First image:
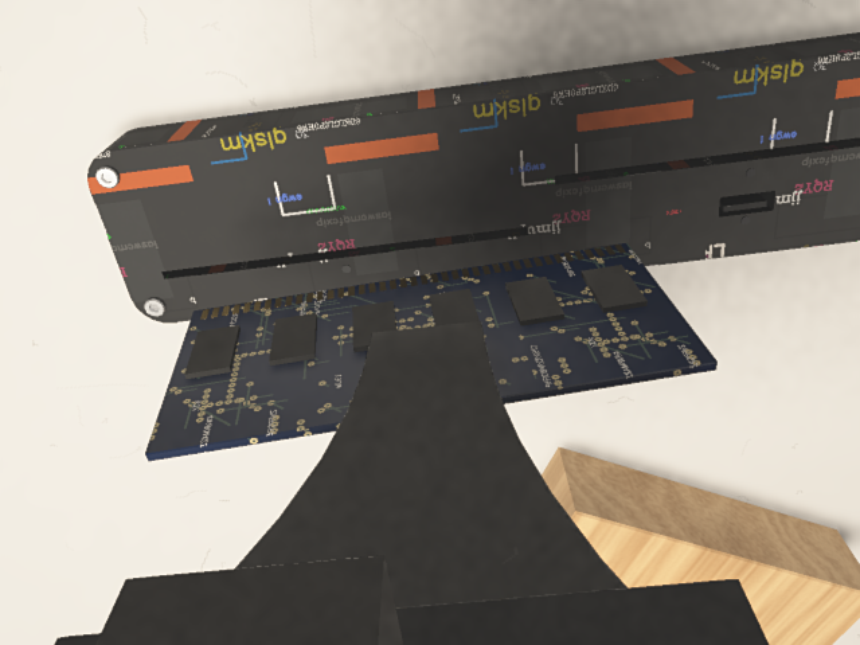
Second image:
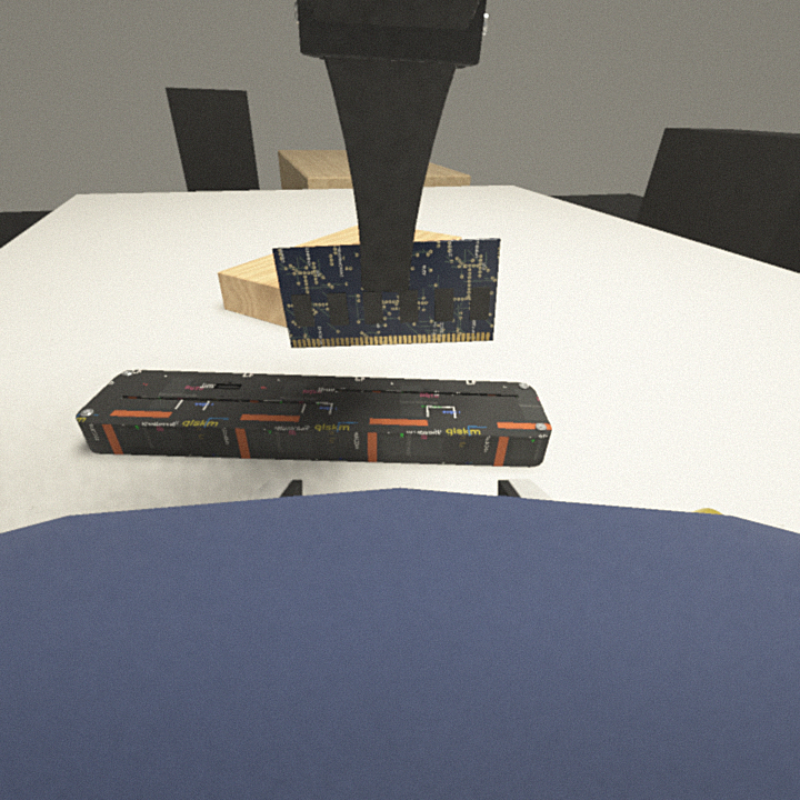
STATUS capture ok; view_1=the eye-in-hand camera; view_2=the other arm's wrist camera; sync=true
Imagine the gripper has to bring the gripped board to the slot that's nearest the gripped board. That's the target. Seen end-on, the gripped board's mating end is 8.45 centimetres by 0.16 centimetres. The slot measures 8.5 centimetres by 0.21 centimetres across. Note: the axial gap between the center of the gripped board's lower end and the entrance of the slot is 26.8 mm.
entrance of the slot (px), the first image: (343, 253)
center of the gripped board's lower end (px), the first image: (412, 279)
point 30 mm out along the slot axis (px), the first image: (331, 319)
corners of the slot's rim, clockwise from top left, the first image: (167, 270), (521, 227), (522, 235), (170, 278)
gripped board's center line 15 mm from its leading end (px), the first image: (418, 319)
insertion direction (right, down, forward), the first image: [-0.02, -0.51, 0.86]
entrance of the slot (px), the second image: (426, 392)
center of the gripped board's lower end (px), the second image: (391, 344)
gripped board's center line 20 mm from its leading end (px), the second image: (388, 298)
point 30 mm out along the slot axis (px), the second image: (431, 333)
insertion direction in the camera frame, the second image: [-0.03, 0.83, 0.56]
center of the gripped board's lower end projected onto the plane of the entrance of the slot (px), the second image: (390, 397)
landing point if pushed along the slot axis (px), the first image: (412, 225)

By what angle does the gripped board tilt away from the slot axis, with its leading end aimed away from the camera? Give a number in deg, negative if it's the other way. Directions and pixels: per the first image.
-0.5

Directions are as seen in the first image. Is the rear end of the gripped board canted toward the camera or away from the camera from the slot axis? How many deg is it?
away, 0.5°

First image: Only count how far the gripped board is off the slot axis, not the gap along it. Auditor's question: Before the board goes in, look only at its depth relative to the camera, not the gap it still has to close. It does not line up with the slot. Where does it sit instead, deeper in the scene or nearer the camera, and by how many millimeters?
Nearer the camera, 8.8 mm

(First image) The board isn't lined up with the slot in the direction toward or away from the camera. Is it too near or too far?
Too near

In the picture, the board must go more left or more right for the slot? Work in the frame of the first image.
More left

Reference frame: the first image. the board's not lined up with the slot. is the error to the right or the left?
to the right

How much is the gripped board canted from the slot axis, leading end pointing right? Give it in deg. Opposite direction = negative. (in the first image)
-4.7

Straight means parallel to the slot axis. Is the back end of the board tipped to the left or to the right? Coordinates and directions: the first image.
right

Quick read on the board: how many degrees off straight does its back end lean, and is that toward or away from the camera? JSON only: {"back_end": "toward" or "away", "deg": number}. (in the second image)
{"back_end": "away", "deg": 1.6}

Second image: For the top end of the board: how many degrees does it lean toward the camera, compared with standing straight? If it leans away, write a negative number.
-1.6°

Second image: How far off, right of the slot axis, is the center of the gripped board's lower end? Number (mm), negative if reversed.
-16.4

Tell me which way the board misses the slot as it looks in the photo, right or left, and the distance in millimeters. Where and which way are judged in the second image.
Left, 16.4 millimeters
